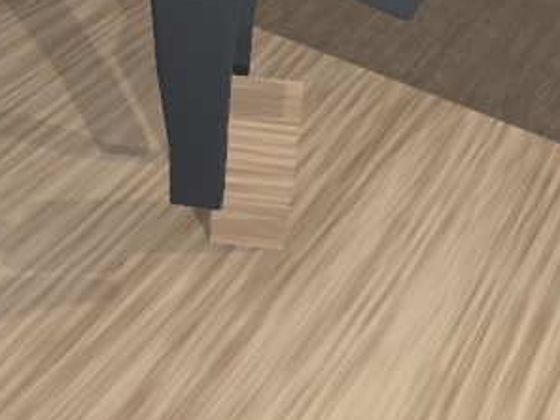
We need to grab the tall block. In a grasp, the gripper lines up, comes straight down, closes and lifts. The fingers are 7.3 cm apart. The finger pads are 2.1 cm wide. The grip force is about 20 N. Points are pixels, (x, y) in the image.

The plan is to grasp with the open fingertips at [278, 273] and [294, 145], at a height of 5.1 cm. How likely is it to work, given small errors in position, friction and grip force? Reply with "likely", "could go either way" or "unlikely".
unlikely
